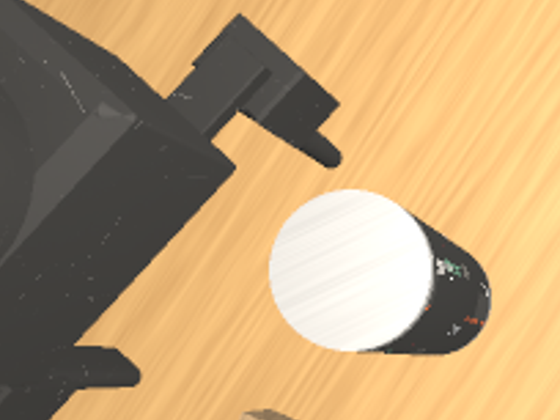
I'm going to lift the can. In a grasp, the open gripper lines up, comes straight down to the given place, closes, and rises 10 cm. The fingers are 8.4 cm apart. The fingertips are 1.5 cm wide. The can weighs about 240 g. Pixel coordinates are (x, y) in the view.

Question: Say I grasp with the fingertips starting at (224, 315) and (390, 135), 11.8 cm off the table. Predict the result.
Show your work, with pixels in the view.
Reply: Way in: clear.
The fingers overlap it by 1.6 cm from their tips.
They meet a corner or a slope.
That's too steep for friction to hold.
Answer: It slips out as the fingers close.
